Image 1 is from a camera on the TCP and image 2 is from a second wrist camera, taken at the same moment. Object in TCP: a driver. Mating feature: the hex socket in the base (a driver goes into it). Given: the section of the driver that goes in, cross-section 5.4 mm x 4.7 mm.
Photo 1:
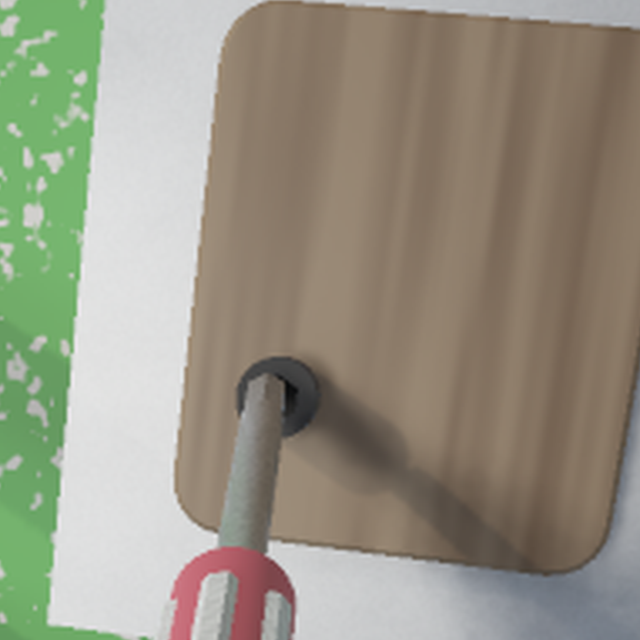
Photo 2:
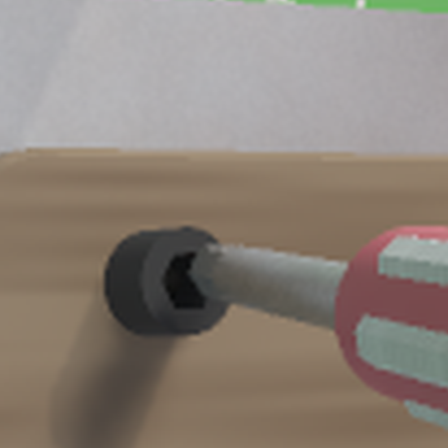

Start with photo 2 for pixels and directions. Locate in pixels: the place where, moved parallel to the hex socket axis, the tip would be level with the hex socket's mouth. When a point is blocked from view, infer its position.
(195,271)
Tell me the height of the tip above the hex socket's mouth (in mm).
3.5
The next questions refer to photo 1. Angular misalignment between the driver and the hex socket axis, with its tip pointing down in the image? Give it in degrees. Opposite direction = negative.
-19
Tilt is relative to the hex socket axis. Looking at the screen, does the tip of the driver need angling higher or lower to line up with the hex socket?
Lower
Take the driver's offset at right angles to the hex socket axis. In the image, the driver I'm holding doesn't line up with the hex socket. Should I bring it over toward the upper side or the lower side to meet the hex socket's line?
lower
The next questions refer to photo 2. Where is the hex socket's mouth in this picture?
(188,281)
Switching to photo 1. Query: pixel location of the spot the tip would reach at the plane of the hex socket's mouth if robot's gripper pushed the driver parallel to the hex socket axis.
(269,391)
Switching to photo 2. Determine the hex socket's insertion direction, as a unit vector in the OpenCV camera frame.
[-0.54, 0.12, 0.83]
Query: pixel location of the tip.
(214,270)
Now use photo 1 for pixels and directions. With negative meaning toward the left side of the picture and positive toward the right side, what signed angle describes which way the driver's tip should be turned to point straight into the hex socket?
+3°
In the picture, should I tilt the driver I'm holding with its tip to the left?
No
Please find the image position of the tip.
(266,391)
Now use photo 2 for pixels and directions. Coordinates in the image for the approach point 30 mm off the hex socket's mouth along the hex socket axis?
(370,269)
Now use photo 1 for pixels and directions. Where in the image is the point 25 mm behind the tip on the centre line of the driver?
(254,468)
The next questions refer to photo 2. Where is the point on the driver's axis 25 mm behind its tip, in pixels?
(285,285)
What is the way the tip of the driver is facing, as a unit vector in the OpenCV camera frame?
[-0.25, 0.05, 0.97]
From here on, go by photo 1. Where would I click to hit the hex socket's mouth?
(275,398)
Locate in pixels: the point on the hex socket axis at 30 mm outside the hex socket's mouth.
(249,407)
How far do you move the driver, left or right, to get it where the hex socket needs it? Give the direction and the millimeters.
0.8 mm right
